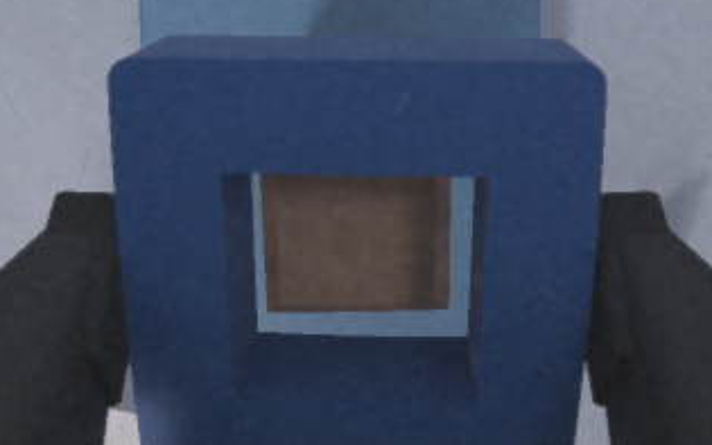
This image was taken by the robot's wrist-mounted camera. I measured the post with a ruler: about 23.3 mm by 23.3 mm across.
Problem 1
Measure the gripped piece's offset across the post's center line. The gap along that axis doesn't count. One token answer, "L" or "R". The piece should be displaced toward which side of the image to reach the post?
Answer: L

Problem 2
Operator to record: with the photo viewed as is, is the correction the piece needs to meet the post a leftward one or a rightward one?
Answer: Leftward

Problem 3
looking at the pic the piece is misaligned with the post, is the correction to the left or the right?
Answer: to the left

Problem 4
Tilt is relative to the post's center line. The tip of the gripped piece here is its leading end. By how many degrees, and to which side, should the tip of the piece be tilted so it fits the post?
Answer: 3.5° to the left

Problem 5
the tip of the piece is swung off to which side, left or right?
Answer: right

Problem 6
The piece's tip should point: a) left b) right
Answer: a
